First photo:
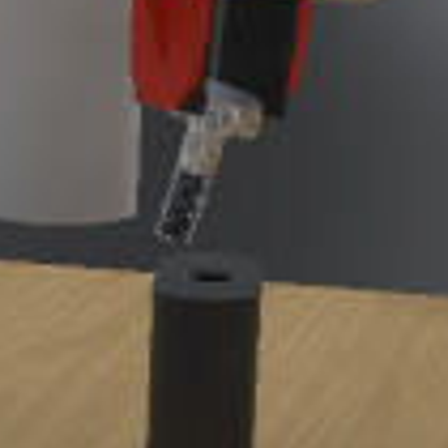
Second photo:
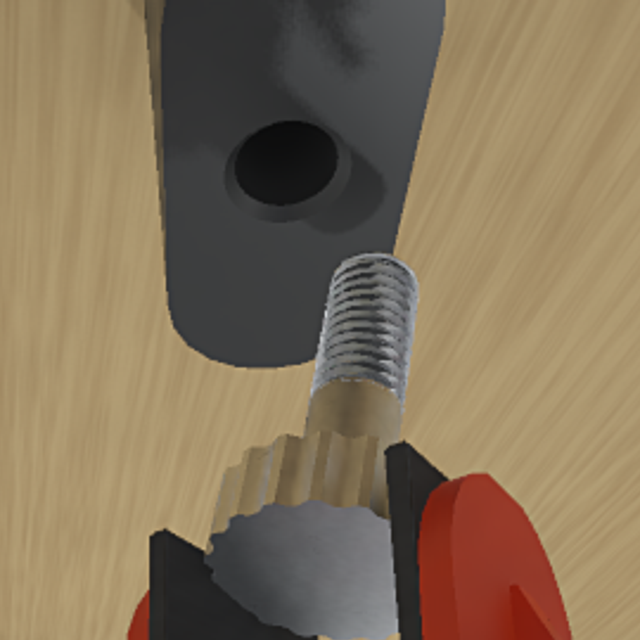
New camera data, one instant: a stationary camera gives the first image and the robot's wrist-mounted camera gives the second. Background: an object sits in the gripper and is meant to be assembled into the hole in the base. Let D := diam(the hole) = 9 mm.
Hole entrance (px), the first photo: (209, 276)
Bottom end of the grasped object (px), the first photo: (173, 236)
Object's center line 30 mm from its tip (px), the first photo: (217, 98)
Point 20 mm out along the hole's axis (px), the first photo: (213, 177)
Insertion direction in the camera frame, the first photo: [-0.05, 0.97, 0.23]
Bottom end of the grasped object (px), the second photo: (375, 284)
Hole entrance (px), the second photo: (287, 173)
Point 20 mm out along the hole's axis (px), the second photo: (314, 361)
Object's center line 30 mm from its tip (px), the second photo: (331, 563)
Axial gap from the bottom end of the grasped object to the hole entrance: 6 mm
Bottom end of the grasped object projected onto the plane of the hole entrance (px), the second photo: (365, 230)
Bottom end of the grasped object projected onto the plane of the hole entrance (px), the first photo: (172, 267)

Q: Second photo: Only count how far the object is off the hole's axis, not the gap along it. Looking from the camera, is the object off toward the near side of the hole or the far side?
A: Far side

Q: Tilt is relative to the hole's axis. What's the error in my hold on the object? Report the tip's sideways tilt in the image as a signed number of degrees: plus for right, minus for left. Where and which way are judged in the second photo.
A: 14°

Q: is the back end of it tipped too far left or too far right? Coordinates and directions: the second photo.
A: left

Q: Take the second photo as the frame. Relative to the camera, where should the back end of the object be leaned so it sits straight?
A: Away from the camera

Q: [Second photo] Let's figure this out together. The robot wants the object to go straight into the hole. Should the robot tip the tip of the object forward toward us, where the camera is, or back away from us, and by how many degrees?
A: Forward toward us, 7 degrees.

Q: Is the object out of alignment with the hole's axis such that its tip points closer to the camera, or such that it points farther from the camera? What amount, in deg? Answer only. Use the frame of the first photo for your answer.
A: Farther, 4 deg
